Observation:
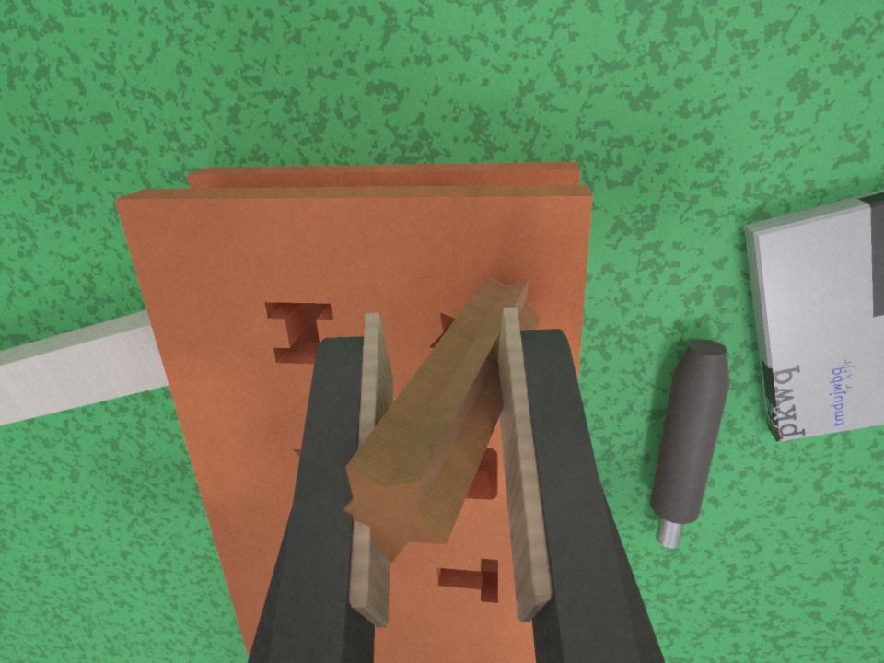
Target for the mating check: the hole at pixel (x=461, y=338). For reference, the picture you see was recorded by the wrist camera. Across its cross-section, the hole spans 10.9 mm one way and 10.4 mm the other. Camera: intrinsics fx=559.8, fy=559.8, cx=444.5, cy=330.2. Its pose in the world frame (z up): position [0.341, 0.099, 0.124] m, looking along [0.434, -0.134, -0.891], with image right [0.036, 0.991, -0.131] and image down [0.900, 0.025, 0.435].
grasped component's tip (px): (507, 304)
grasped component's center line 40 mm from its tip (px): (416, 463)
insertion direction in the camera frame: [0.13, -0.44, 0.89]
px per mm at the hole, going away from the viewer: 5.4
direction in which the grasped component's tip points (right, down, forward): [0.31, -0.41, 0.86]
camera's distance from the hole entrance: 9.1 cm
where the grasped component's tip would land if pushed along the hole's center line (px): (508, 301)
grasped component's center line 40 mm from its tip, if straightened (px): (493, 476)
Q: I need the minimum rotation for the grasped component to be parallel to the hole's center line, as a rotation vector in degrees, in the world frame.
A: [-11, 1, 0]
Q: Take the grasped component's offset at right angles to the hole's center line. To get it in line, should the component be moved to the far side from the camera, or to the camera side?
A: To the far side from the camera, 7.8 mm.
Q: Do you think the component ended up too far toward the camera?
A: Yes
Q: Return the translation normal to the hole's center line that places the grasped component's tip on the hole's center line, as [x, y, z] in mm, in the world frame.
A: [6.7, -7.5, 0.0]
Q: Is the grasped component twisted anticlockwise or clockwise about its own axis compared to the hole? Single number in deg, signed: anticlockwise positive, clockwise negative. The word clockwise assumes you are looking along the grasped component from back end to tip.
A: 0
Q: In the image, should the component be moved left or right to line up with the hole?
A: Left
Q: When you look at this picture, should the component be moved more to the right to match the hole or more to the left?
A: left
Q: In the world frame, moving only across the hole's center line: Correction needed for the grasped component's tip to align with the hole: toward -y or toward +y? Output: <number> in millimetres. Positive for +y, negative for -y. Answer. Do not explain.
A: -7.5
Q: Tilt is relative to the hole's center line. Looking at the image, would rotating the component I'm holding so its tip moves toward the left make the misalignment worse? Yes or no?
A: No
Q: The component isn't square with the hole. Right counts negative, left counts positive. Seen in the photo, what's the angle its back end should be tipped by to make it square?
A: -10°
